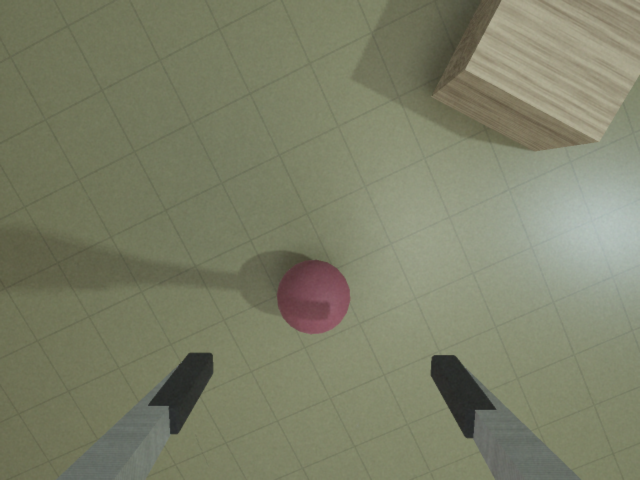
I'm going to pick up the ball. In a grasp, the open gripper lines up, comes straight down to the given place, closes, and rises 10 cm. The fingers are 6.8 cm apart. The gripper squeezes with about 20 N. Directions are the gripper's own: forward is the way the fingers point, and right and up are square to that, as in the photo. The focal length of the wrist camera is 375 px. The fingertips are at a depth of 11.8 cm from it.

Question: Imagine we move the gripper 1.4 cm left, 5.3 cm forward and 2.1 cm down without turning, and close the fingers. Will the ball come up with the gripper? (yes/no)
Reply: no
